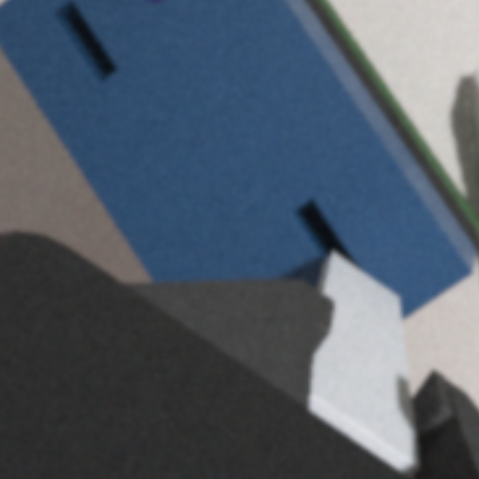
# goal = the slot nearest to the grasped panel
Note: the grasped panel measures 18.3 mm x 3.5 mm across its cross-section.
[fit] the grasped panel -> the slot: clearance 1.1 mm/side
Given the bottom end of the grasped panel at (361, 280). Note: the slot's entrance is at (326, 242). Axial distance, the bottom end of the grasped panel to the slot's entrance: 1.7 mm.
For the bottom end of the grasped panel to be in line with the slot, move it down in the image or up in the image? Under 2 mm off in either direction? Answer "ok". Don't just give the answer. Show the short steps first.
Tip at (361, 280), slot at (326, 242)
Gap along the axis ≈ 1.7 mm
Pushed straight in, it lands at (362, 279)
Its miss has a component of 36.5 px down in the image
Scale that way ≈ 4.33 px/mm
Offset = 36.5 / 4.33 = 8.4 mm
Final answer: up

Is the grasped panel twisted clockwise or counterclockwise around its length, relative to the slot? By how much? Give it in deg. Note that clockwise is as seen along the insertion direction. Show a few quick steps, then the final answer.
Across its tip, its midline runs from (328, 257) to (394, 303)
Matched to the slot, that would run from (338, 248) to (384, 312)
So it's rolled about 20° counterclockwise
Final answer: counterclockwise, 20°

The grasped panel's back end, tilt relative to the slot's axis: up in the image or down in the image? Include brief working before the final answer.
Tip at (361, 280)
50 mm back along its center line: (358, 346)
If it were straight, that would be at (320, 314)
The difference has a component of 31.6 px down in the image
At about 5.79 px/mm, that's 31.6 / 5.79 = 5.5 mm
Its back end leans asin(5.5 / 50) = 6° that way, so its tip points up in the image
Final answer: down

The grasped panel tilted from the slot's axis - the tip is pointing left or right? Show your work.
Tip at (361, 280)
50 mm back along its center line: (358, 346)
If it were straight, that would be at (320, 314)
The difference has a component of 37.0 px right
At about 5.73 px/mm, that's 37.0 / 5.73 = 6.5 mm
Its back end leans asin(6.5 / 50) = 7° that way, so its tip points left
Final answer: left

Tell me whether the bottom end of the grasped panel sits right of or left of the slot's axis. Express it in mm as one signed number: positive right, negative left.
8.5

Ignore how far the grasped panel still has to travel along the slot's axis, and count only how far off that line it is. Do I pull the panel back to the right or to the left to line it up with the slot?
left

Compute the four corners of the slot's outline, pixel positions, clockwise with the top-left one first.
(291, 213), (311, 199), (360, 272), (340, 286)

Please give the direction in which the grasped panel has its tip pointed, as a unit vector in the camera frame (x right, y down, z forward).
[0.02, -0.13, 0.99]

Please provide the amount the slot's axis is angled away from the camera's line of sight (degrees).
11°

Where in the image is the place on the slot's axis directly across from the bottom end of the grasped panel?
(324, 243)
